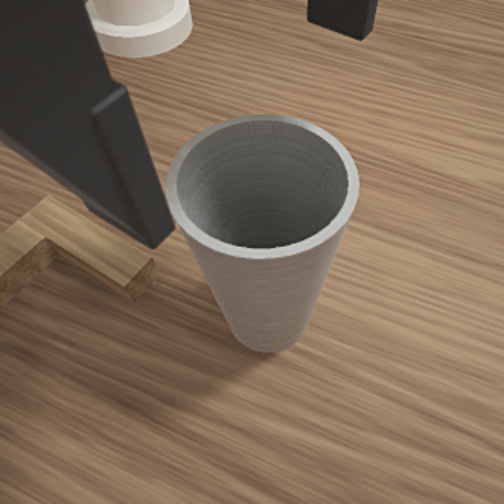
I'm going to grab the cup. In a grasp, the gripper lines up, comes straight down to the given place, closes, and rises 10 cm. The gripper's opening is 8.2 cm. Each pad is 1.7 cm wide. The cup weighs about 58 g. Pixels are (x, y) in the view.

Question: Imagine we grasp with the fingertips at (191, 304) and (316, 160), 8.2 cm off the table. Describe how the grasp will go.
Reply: It's held firmly, and lifts cleanly.
